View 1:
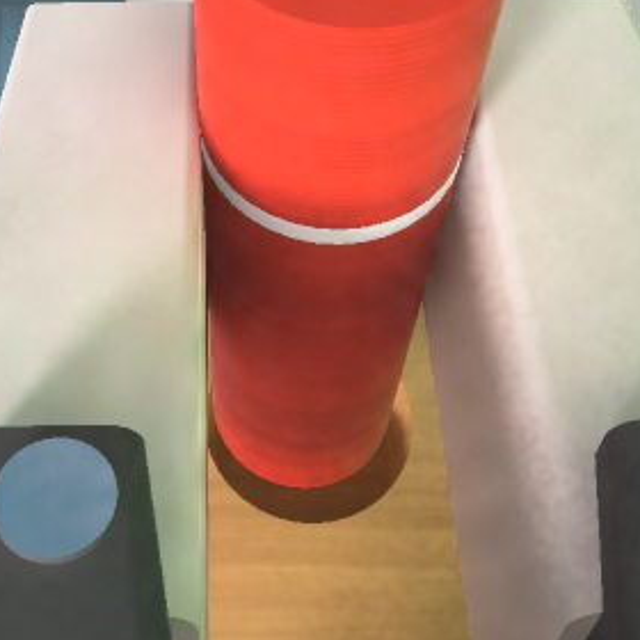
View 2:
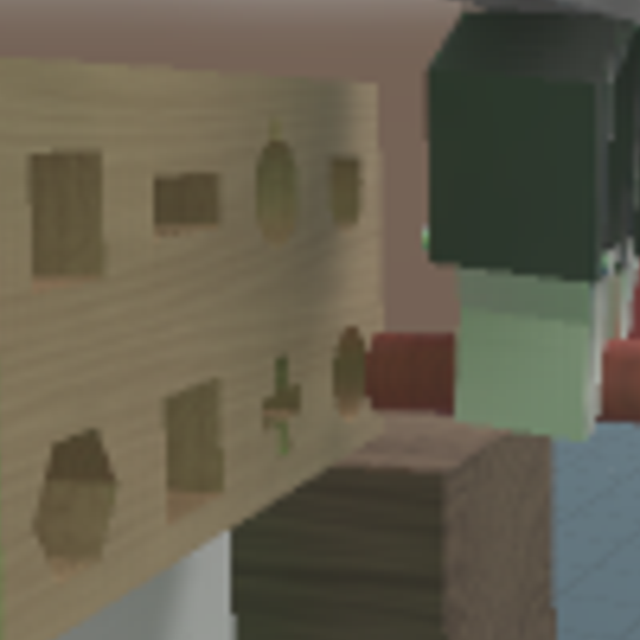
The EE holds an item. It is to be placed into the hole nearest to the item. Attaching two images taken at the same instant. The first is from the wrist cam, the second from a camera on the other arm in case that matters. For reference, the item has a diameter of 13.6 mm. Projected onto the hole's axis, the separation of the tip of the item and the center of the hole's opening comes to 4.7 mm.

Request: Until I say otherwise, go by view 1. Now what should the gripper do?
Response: It's lined up and straight, so slide it straight in.
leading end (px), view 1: (301, 400)
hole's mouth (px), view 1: (307, 419)
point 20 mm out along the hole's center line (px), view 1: (322, 307)
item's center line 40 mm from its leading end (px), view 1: (334, 90)
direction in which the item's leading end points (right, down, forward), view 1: [0.02, 0.57, 0.82]
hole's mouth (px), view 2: (350, 373)
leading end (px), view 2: (377, 371)
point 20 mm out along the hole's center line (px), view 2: (461, 377)
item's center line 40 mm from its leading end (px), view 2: (608, 380)
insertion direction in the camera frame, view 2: [-0.94, 0.01, 0.33]
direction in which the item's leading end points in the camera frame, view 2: [-0.94, 0.01, 0.33]
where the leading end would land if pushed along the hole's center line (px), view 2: (351, 370)
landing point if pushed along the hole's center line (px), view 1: (298, 423)
